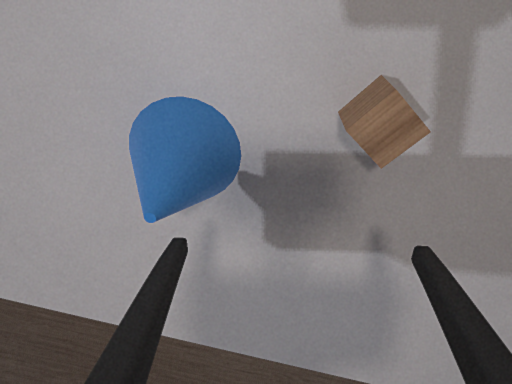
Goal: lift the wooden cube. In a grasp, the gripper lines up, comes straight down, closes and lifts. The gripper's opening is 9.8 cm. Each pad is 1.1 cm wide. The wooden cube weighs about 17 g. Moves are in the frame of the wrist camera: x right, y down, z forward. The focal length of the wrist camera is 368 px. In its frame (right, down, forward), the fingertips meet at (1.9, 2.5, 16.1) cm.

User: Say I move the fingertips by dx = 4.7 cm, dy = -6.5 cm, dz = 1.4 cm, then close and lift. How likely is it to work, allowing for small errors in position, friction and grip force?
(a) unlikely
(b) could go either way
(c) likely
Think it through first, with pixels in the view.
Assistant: Open fingertips: (290, 106) and (500, 109)
Their height above the table: 3.6 cm
Way in: clear.
Between the pads: nothing. They close 0.6 cm short of it.
Answer: a
